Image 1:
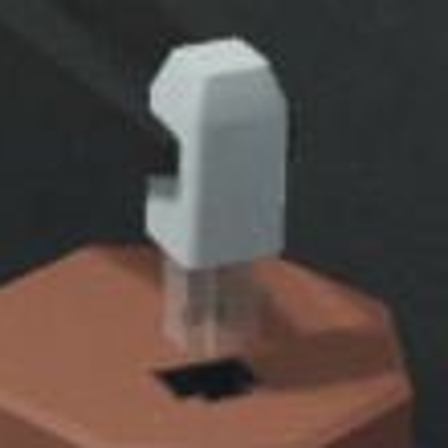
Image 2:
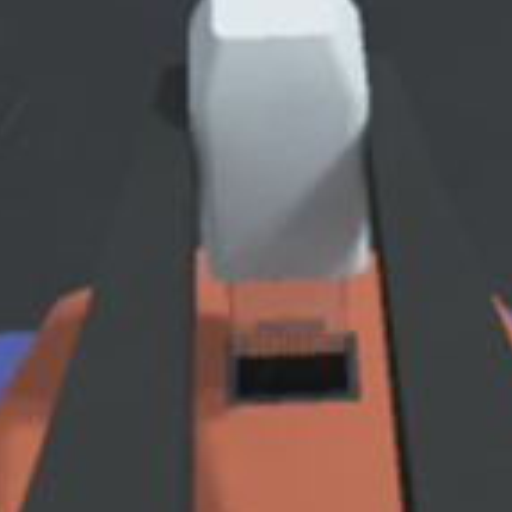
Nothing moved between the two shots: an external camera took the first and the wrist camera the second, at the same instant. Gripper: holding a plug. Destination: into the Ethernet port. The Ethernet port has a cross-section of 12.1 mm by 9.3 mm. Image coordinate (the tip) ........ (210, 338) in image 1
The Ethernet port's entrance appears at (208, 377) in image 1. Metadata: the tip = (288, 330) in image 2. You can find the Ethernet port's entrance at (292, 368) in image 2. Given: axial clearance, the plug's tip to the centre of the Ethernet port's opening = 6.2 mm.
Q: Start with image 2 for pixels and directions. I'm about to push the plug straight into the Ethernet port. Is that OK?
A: Yes. It's lined up and straight, so push it straight in.
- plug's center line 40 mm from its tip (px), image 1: (219, 81)
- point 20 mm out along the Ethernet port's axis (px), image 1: (212, 251)
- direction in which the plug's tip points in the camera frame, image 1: [0.01, 0.94, 0.33]
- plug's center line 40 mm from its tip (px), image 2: (275, 33)
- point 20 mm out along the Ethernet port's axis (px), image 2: (286, 238)
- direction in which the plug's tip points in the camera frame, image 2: [0.04, 0.80, 0.60]
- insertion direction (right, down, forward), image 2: [0.04, 0.80, 0.60]
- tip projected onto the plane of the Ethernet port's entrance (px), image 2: (290, 368)
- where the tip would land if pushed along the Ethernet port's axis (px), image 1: (209, 377)
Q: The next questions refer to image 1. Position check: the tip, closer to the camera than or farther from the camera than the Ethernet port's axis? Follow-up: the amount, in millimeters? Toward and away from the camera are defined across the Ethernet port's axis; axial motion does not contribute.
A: farther, 0.1 mm
